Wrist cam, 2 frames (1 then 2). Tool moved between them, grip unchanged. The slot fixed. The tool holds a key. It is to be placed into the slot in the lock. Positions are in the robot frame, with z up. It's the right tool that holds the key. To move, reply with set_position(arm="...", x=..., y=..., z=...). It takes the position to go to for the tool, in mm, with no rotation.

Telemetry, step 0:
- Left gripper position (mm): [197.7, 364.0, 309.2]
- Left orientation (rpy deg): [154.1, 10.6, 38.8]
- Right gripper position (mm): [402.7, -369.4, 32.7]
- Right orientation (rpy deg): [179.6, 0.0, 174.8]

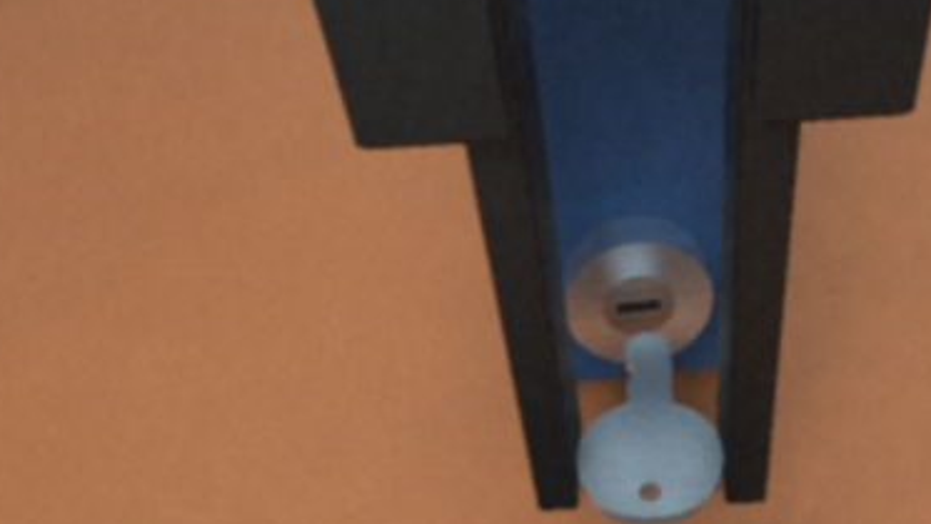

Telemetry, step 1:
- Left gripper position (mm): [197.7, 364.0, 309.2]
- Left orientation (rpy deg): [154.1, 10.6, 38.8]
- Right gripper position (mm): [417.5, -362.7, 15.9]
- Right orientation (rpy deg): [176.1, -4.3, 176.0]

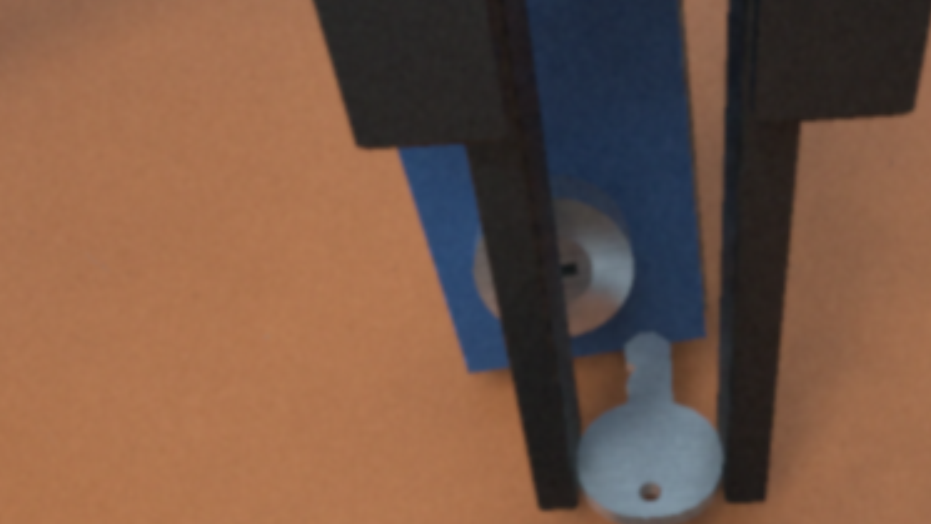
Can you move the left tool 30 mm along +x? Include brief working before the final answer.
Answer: Now at [197.7, 364.0, 309.2]
Move by [30.0, 0.0, 0.0]
x: 197.7 + 30.0 = 227.7
y: 364.0 + 0.0 = 364.0
z: 309.2 + 0.0 = 309.2
Answer: set_position(arm="left", x=227.7, y=364.0, z=309.2)
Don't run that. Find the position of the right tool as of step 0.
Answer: [402.7, -369.4, 32.7]
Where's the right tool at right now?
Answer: [417.5, -362.7, 15.9]
